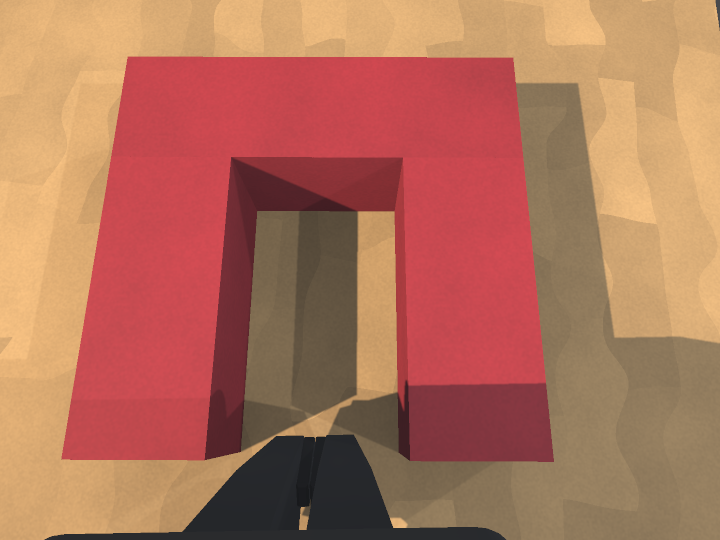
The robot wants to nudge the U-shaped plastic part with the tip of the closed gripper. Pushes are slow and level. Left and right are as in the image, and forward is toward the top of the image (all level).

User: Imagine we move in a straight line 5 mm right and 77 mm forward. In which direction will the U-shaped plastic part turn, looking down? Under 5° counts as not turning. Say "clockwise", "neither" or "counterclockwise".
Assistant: neither

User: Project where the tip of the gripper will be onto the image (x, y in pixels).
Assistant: (341, 138)

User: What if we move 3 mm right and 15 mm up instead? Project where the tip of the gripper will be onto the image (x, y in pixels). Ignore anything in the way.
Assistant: (324, 449)
